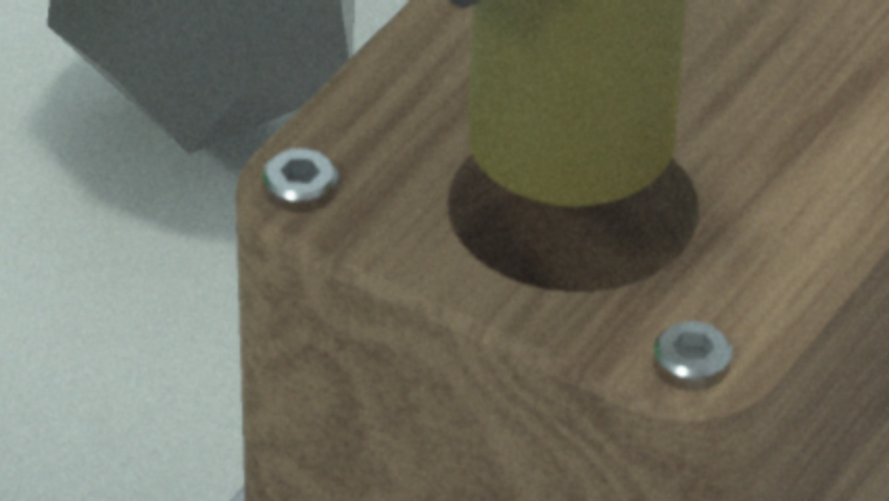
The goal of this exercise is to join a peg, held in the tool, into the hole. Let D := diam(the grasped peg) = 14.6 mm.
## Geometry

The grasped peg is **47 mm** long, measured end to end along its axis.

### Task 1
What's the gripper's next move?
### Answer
It's lined up and straight, so push it straight in.
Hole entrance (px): [573, 205]
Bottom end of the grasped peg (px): [570, 146]
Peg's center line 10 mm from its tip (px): [577, 36]
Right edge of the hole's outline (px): [699, 211]
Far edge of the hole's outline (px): [577, 122]
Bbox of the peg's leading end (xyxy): [482, 88, 658, 206]
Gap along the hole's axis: 4.9 mm
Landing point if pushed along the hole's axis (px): [567, 197]
